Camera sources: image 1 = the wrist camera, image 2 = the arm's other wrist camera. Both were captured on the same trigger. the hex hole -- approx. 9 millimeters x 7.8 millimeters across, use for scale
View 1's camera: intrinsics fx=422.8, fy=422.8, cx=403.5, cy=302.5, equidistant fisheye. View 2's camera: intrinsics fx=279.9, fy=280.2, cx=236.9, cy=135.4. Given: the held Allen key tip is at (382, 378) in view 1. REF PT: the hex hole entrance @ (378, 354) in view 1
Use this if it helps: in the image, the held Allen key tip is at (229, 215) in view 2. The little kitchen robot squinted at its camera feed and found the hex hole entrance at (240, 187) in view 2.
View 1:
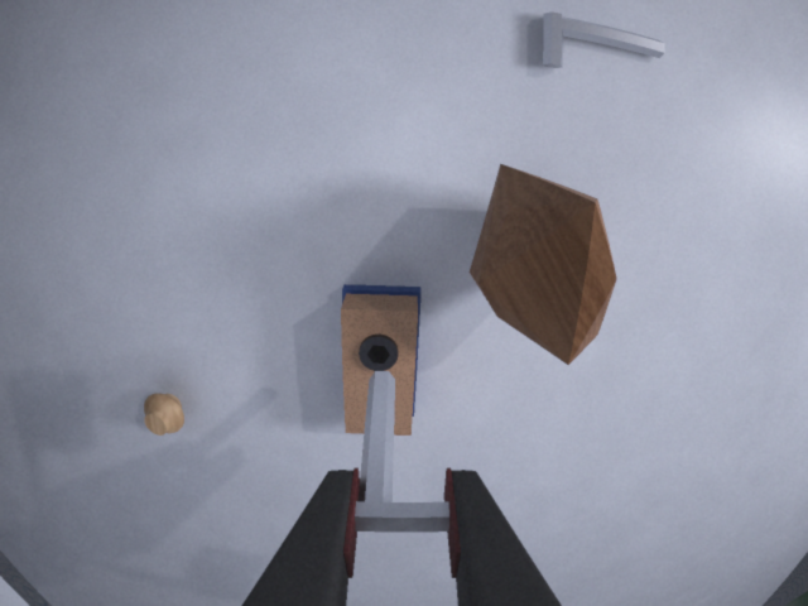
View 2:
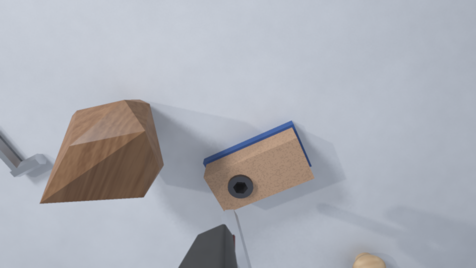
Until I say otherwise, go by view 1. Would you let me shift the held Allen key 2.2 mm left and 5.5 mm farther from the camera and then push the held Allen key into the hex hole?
No. Tilt the held Allen key's back end 10° closer to the camera, pivoting on its leading end. Turn it 2° clockwise, as seen from its back end. Then make that move, and push it straight in.
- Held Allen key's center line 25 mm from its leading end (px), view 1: (378, 437)
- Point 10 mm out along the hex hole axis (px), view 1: (377, 367)
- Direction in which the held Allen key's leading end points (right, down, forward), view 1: [0.00, -0.53, 0.85]
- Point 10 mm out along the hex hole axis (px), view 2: (240, 197)
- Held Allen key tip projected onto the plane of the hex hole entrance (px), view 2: (230, 187)
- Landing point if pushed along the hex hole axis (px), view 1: (385, 342)
